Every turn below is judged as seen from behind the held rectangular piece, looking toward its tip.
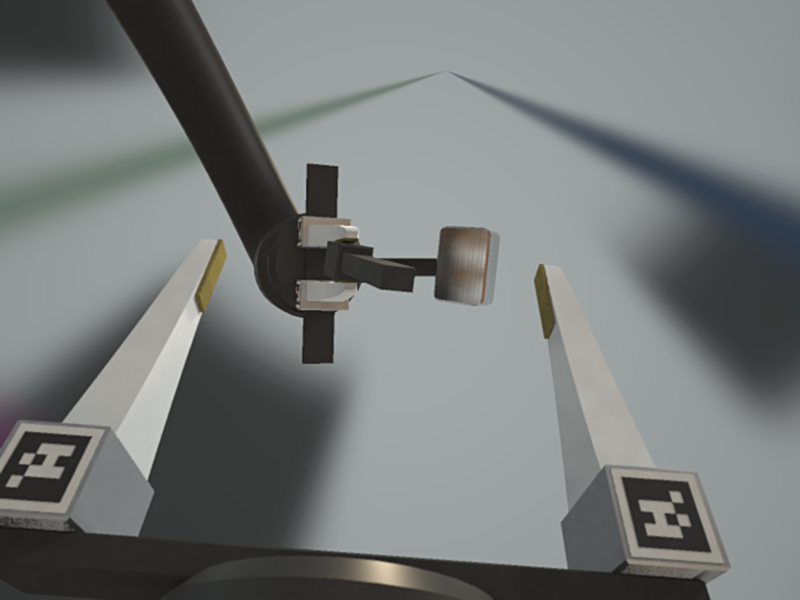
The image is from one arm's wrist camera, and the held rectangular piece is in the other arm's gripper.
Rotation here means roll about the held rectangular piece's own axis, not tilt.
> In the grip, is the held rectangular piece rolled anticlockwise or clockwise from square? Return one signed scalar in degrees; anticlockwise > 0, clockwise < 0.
4
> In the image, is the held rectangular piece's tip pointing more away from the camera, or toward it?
Toward
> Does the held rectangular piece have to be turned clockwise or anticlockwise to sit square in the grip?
Clockwise
